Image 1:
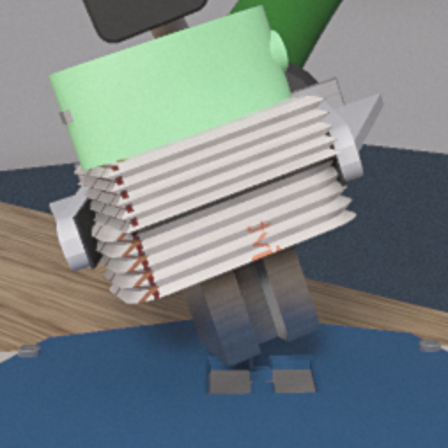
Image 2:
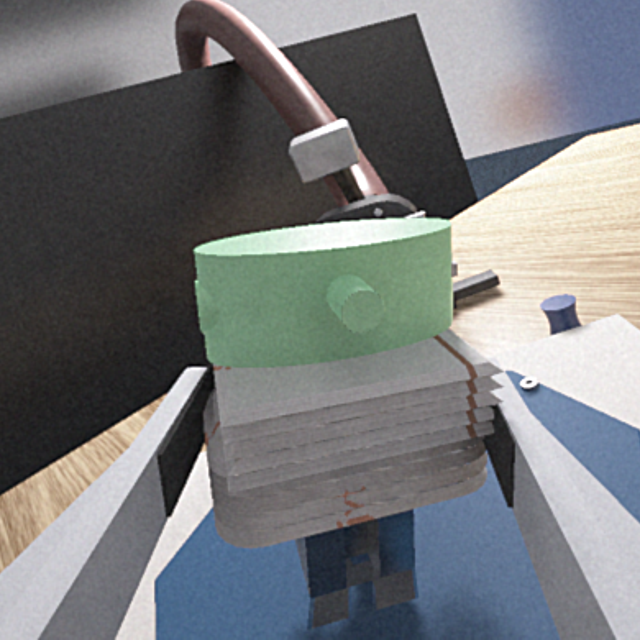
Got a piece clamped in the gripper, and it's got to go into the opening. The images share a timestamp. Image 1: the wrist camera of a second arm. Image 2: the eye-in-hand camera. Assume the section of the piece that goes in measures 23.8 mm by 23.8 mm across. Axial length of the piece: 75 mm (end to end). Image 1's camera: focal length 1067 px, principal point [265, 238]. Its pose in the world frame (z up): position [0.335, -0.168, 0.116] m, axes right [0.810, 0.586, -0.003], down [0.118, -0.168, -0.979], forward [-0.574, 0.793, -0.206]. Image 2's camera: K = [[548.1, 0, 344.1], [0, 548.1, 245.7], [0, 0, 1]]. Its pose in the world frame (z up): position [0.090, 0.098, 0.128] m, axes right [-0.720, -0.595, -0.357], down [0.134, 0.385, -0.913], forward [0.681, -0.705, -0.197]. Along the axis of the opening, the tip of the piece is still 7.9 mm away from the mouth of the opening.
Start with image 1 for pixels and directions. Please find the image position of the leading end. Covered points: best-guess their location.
[260, 339]
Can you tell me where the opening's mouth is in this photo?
[261, 373]
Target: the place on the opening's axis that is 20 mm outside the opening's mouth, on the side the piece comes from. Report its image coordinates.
[261, 293]
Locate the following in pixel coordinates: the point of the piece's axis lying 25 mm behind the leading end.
[227, 243]
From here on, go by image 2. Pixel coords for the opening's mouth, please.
[359, 565]
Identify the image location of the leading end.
[348, 545]
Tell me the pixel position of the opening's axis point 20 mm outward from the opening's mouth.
[329, 497]
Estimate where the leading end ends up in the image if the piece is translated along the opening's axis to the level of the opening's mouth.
[360, 572]
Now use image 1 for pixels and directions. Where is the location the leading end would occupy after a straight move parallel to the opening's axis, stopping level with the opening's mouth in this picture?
[260, 370]
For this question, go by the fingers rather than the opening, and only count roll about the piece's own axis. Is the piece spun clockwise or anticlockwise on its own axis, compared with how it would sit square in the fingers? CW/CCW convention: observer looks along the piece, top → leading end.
anticlockwise
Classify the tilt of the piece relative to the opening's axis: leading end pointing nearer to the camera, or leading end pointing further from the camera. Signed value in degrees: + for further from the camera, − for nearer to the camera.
-1.0
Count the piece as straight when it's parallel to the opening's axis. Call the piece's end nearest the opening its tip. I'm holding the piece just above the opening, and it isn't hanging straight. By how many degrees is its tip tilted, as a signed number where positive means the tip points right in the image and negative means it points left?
18.1°
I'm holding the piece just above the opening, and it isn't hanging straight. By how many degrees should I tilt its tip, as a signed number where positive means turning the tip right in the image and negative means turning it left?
-18.1°
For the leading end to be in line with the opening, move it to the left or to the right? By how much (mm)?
0 mm
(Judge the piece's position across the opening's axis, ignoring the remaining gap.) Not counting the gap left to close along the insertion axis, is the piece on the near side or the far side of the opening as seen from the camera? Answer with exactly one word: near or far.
far
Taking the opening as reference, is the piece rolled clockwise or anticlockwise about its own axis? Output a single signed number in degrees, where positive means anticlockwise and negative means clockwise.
17.3
